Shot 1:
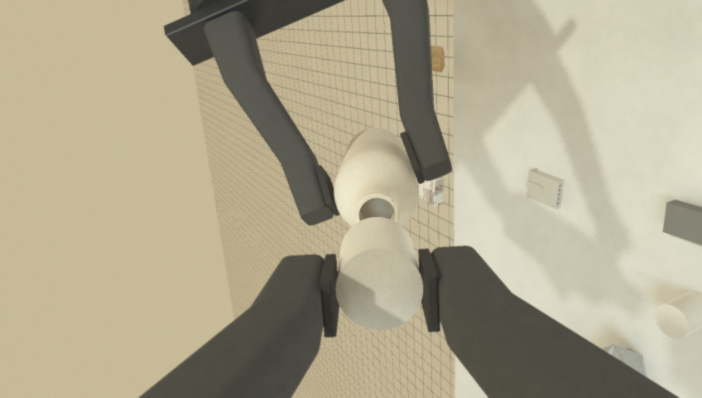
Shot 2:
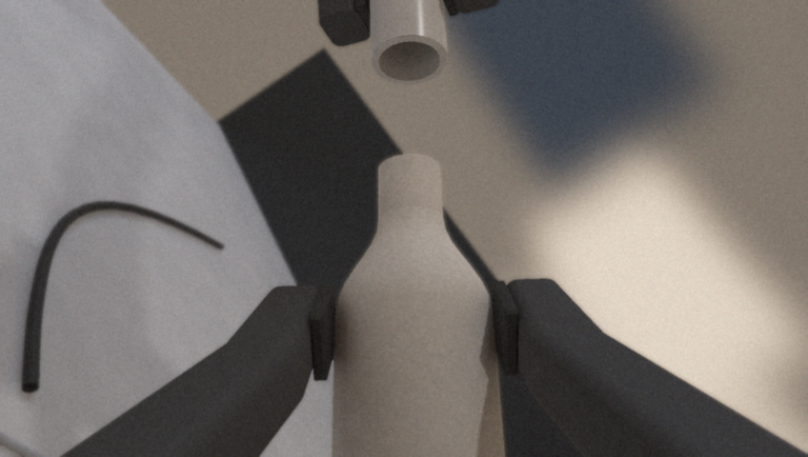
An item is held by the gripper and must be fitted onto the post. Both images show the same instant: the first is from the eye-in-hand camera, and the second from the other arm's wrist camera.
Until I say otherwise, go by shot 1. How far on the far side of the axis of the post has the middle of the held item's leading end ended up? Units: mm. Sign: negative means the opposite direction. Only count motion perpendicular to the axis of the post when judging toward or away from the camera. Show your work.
Shot 1: leading end at x=377, y=251, post at x=377, y=215
Shot 2: leading end at x=409, y=62, post at x=409, y=168
Let g be the gap along the axis, d the offset away from shot 1's camera, and s the offset to the right in shot 1
s ≈ -0.2 mm
In shot 1 it looks 8.5 mm out along the axis: 0.26 g + 0.97 d = 8.5
In shot 2 it looks 23.4 mm out along the axis: 0.88 g - 0.44 d - 0.16 s = 23.4
Solving: g = 27.3 mm, d = 1.5 mm
=> 1.5

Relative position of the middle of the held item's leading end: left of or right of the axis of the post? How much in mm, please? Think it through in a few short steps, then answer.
Leading end at x=377, y=251, post at x=377, y=215
Gap along the axis ≈ 27.2 mm
Pushed straight on, it lands at x=376, y=221
Its miss has a component of 0.8 px left
Scale that way ≈ 3.52 px/mm
Offset = 0.8 / 3.52 = 0.2 mm
=> 0.2 mm left
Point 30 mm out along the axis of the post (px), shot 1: x=377, y=248
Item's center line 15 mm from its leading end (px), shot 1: x=378, y=275
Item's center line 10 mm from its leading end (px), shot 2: x=407, y=26
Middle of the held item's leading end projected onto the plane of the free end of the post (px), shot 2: x=413, y=171

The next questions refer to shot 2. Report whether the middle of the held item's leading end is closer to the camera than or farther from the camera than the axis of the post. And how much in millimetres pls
1.4 mm farther
